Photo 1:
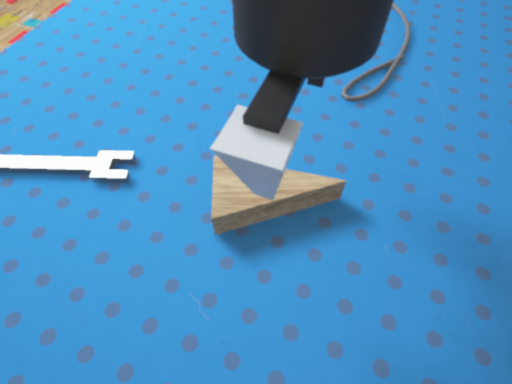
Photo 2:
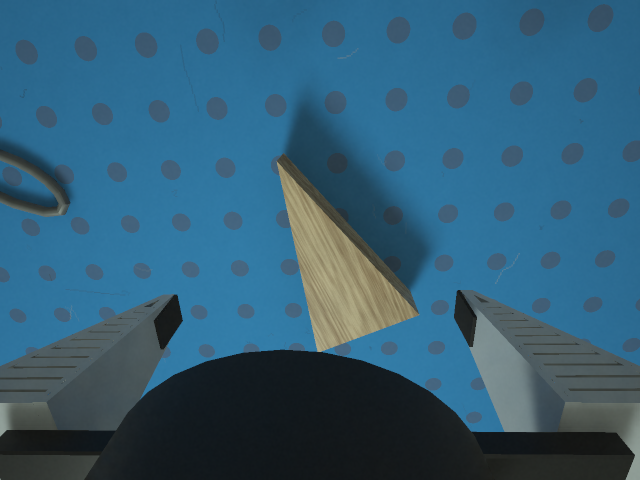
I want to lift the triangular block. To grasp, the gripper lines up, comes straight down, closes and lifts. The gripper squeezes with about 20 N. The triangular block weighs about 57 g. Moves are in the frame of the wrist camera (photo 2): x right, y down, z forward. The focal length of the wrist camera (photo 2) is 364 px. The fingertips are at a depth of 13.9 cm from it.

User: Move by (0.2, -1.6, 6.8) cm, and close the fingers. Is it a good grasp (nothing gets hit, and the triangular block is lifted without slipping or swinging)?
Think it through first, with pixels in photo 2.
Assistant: Open fingertips: (228, 257) and (413, 254)
Their height above the table: 1.6 cm
Way in: clear.
The fingers overlap it by 1.1 cm from their tips.
Width at the pads: 4.3 cm
Once gripped, the pads press on it about 15° from head-on.
Weight: about 57 g
Center of mass: (340, 272), 1.2 cm horizontally from the middle of where it's gripped
The pads can hold that.
Answer: Yes
